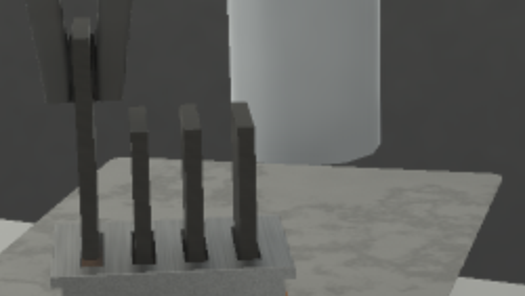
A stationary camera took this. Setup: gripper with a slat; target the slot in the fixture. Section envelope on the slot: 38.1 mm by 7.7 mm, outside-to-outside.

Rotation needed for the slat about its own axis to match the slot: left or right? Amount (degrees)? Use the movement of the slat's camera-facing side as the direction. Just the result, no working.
0°

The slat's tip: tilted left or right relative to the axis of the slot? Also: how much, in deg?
0°

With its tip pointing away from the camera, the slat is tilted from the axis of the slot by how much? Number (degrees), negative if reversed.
0

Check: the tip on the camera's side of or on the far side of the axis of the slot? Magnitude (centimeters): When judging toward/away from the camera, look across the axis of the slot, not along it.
Unclear from this view: probably between 0.50 cm to the camera's side and 0.50 cm to the far side. A closer look or another angle would help.

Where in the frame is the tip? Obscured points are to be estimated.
[91, 243]

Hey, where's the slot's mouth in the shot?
[92, 249]

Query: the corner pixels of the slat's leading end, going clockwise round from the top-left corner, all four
[83, 228], [99, 228], [99, 259], [82, 260]

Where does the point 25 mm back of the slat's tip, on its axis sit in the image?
[88, 176]

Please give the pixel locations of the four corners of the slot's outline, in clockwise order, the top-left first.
[82, 233], [103, 232], [103, 265], [80, 266]

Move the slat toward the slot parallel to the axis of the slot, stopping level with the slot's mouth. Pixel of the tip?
[91, 249]
